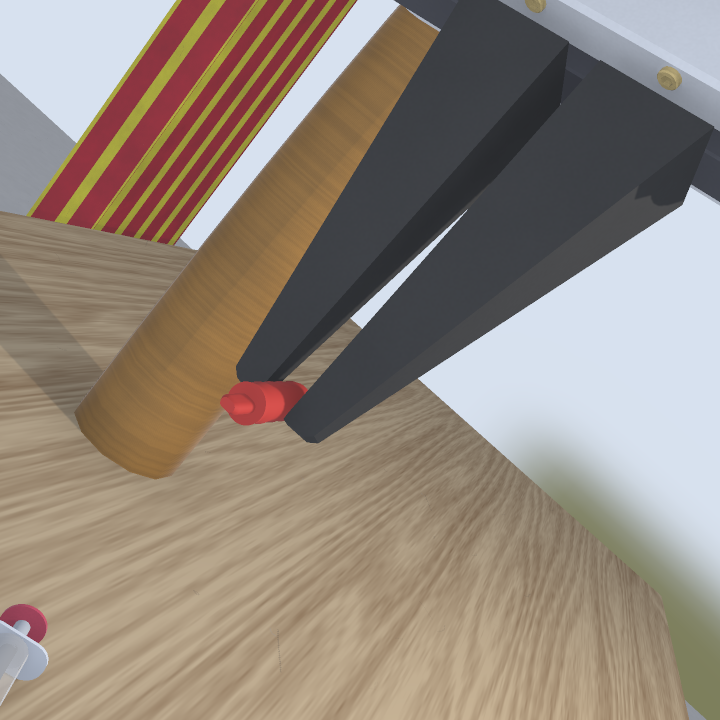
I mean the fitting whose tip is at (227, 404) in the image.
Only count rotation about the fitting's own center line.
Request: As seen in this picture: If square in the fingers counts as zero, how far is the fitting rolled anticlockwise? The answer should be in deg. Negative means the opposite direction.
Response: -4.2
